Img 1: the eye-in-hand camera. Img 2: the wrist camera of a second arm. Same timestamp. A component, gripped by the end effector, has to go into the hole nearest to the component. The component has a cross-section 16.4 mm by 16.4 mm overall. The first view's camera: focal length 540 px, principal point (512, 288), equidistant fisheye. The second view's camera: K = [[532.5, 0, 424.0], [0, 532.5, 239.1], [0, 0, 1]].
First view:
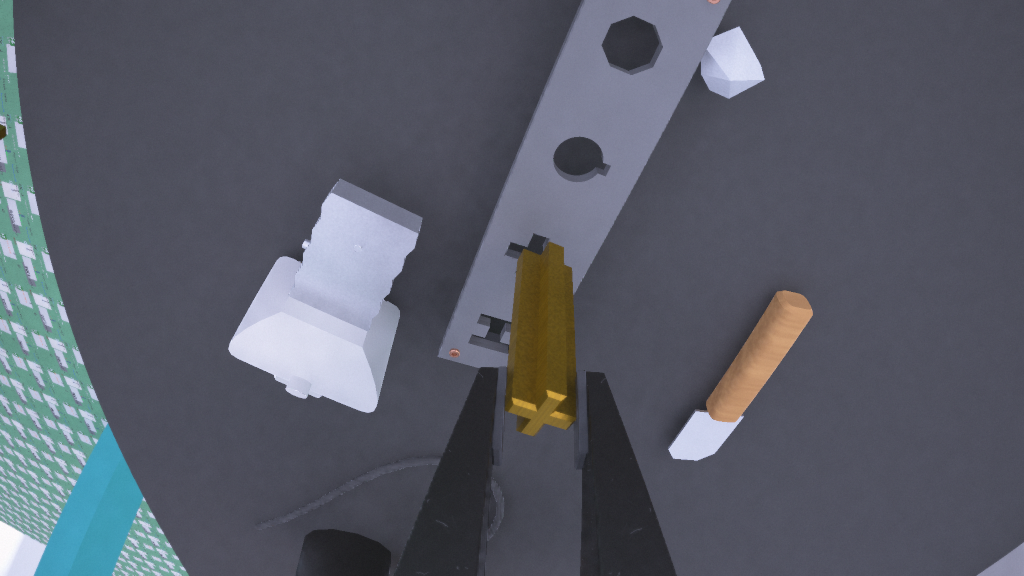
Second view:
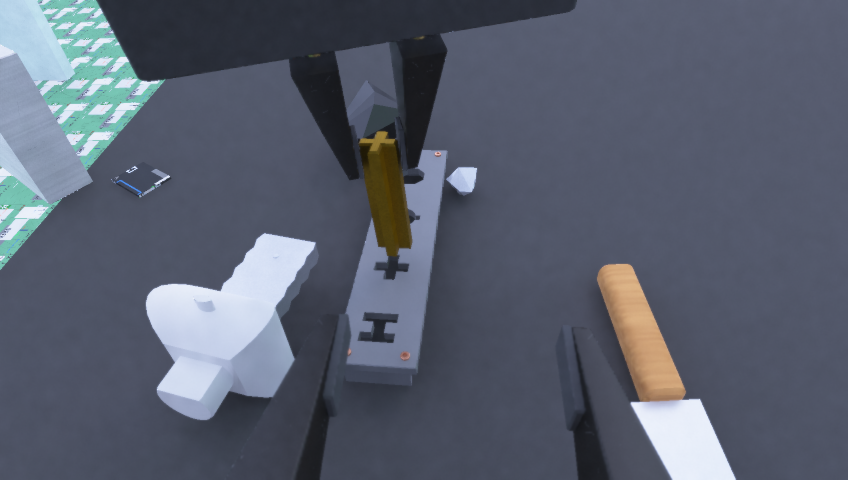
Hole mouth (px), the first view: (532, 256)
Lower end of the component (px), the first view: (544, 262)
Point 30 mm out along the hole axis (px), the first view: (532, 317)
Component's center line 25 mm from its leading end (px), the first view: (543, 314)
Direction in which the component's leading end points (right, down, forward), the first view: [0.06, -0.61, 0.79]
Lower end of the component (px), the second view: (395, 245)
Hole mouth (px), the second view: (391, 266)
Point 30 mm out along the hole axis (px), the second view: (385, 221)
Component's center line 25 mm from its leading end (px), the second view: (388, 207)
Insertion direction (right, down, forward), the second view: [0.05, 0.72, 0.69]
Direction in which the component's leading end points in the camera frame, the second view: [0.09, 0.73, 0.68]
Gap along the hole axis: 9.3 mm
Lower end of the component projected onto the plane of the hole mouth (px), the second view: (397, 258)
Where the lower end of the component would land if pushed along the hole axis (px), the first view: (544, 245)
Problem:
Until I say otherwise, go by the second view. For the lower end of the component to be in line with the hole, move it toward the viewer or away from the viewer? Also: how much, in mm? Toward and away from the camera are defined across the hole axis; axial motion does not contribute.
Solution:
4.9 mm toward
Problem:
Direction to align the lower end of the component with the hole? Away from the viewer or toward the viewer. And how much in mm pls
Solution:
4.9 mm toward
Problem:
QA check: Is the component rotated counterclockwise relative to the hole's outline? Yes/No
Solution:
No
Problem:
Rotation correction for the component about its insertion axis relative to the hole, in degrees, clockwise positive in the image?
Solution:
-3
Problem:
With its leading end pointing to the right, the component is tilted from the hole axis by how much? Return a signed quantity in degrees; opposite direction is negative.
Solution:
+2
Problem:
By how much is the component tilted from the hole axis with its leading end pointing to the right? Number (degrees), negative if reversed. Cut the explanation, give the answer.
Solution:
+2
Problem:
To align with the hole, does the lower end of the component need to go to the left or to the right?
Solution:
Left
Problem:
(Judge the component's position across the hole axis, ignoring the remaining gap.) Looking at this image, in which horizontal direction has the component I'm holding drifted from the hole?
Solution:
To the right.
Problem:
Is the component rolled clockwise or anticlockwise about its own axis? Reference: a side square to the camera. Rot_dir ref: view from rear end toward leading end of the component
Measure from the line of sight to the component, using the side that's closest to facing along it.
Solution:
Clockwise
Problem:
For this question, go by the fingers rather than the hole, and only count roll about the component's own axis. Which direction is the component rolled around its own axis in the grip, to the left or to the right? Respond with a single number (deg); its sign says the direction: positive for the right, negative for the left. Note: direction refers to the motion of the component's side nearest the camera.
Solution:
-22
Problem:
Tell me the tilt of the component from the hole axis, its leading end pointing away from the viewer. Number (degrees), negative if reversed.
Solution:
-1
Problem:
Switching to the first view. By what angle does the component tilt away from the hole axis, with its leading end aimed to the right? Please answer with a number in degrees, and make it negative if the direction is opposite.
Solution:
+2
